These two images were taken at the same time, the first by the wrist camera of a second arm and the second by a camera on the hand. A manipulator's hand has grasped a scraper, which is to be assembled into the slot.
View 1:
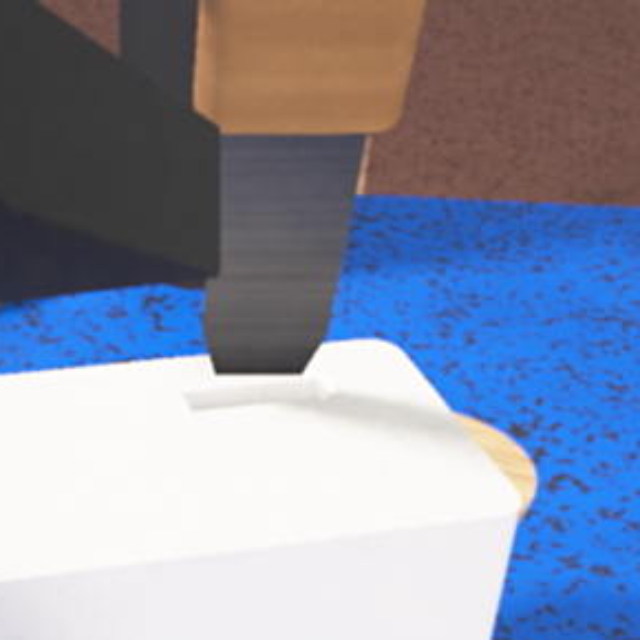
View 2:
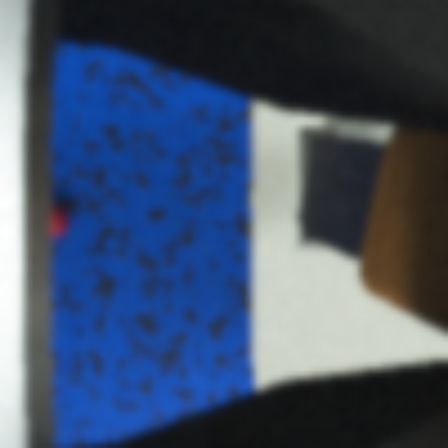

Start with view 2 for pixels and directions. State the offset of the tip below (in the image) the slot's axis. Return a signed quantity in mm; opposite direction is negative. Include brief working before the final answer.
Tip at (307, 182), slot at (315, 183)
Gap along the axis ≈ 1.9 mm
Pushed straight in, it lands at (309, 183)
Its miss has a component of 0.4 px up in the image
Scale that way ≈ 6.82 px/mm
Offset = 0.4 / 6.82 = 0.1 mm
So: -0.1
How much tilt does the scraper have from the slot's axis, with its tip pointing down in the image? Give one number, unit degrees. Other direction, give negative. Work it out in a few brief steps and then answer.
Tip at (307, 182)
30 mm back along its center line: (374, 202)
If it were straight, that would be at (282, 176)
The difference has a component of 25.5 px down in the image
At about 8.49 px/mm, that's 25.5 / 8.49 = 3.0 mm
Its back end leans asin(3.0 / 30) = 6° that way, so its tip points up in the image
So: -6
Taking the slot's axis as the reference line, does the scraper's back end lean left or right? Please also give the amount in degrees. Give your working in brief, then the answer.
Tip at (307, 182)
30 mm back along its center line: (374, 202)
If it were straight, that would be at (282, 176)
The difference has a component of 90.9 px right
At about 8.41 px/mm, that's 90.9 / 8.41 = 10.8 mm
Its back end leans asin(10.8 / 30) = 21° that way, so its tip points left
So: right, 21 degrees
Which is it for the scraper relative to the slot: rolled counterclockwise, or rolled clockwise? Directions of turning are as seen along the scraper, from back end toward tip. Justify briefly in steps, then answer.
Across its tip, its midline runs from (300, 218) to (316, 147)
Matched to the slot, that would run from (307, 219) to (308, 146)
So it's rolled about 13° clockwise
So: clockwise
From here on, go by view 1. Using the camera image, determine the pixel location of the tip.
(258, 372)
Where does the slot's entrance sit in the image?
(259, 390)
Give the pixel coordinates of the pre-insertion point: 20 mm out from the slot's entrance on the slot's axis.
(273, 235)
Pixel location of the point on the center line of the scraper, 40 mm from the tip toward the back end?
(295, 111)
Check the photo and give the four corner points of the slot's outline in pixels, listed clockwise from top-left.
(183, 386), (319, 372), (334, 393), (195, 408)
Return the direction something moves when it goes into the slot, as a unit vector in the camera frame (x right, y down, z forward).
[-0.02, 0.80, 0.59]
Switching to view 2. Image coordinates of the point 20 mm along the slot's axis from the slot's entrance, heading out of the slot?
(301, 179)
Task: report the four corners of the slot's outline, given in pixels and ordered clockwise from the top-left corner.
(298, 124), (334, 123), (333, 242), (298, 243)
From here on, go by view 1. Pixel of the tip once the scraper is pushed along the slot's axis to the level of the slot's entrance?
(257, 386)
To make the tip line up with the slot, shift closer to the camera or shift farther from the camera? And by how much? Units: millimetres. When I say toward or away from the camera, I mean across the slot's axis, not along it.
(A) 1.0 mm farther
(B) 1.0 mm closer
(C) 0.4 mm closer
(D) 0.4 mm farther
B
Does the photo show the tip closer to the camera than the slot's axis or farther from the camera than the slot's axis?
farther
